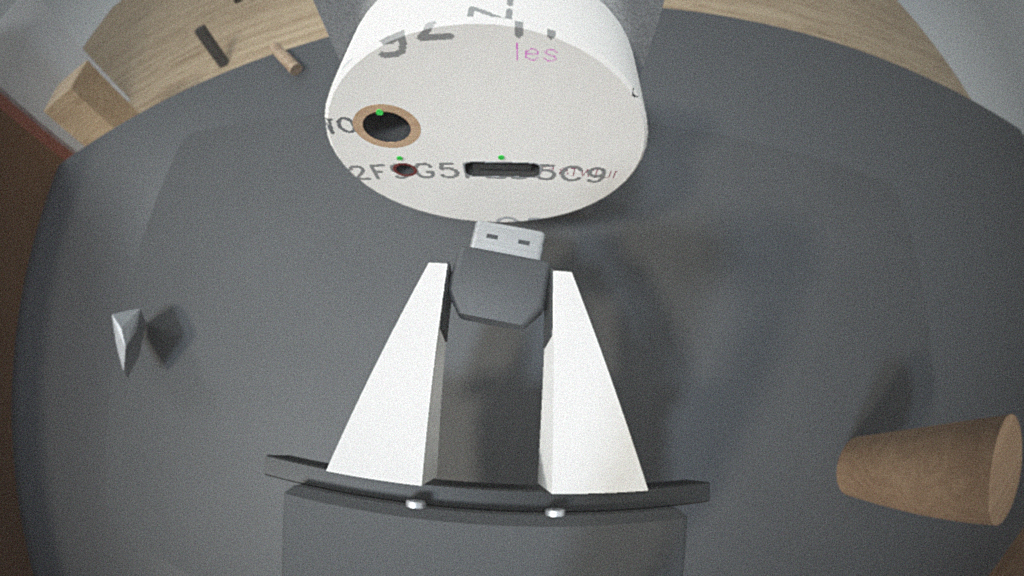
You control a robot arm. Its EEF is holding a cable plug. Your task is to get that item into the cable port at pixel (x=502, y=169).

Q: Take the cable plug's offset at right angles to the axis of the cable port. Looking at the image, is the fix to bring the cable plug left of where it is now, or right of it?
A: The fix is to bring it left.

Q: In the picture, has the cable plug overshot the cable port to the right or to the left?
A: It has overshot to the right.

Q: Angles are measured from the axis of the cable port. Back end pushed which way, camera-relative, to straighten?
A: Away from the camera.

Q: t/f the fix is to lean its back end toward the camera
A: false

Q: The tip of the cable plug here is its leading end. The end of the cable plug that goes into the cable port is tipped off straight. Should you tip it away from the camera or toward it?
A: toward

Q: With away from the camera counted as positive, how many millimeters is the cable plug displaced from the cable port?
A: 11.8 mm

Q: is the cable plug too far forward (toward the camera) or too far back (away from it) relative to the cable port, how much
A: too far back, 11.8 mm

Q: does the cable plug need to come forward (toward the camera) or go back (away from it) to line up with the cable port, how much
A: forward, 11.8 mm

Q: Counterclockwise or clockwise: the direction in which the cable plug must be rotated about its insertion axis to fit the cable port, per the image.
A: counterclockwise

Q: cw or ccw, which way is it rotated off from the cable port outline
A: cw

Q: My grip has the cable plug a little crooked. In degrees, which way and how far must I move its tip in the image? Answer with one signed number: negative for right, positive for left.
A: 8.3°
